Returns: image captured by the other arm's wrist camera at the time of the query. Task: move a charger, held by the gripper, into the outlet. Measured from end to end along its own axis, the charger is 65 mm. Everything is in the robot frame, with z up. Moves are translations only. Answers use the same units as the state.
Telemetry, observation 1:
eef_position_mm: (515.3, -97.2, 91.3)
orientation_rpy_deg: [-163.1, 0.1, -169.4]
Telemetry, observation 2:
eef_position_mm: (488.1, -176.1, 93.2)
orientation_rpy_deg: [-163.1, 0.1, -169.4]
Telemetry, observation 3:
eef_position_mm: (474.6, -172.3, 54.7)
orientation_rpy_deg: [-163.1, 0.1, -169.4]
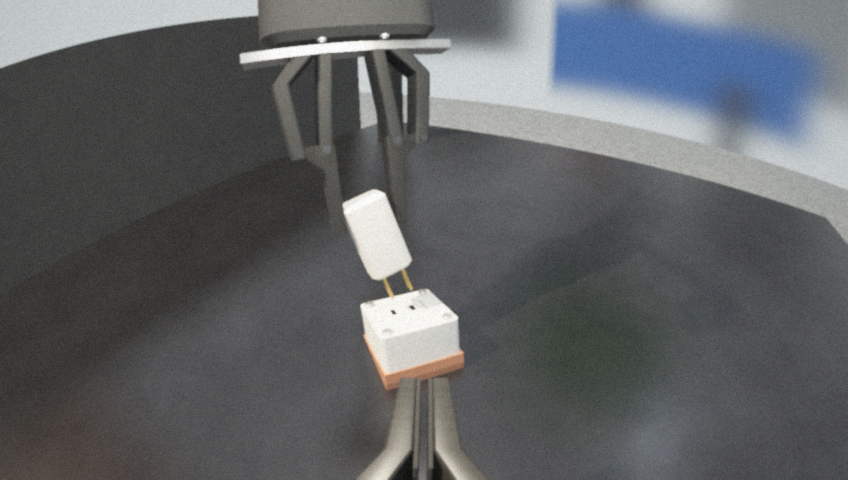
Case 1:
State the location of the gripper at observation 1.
(515.3, -97.2, 91.3)
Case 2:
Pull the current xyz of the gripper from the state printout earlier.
(474.6, -172.3, 54.7)
